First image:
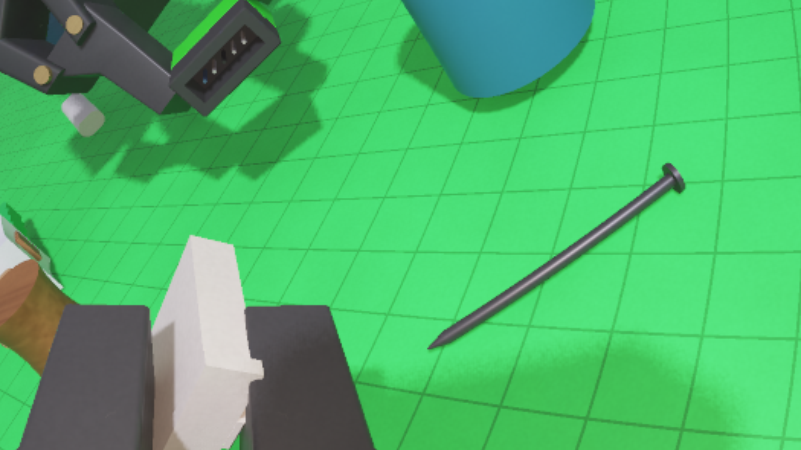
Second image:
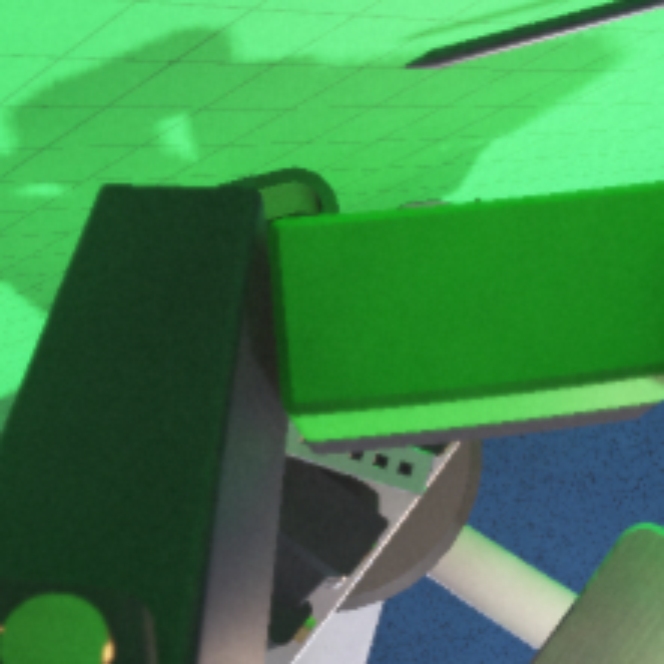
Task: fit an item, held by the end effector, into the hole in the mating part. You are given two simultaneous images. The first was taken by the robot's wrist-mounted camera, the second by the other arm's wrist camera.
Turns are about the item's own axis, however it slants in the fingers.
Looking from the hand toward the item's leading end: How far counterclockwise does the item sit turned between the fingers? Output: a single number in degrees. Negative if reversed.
-18.7
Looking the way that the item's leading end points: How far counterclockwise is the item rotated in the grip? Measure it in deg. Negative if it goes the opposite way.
-18.7
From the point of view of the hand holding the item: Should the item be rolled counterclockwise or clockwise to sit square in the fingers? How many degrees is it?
counterclockwise, 18.7°
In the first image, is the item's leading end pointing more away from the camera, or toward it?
away
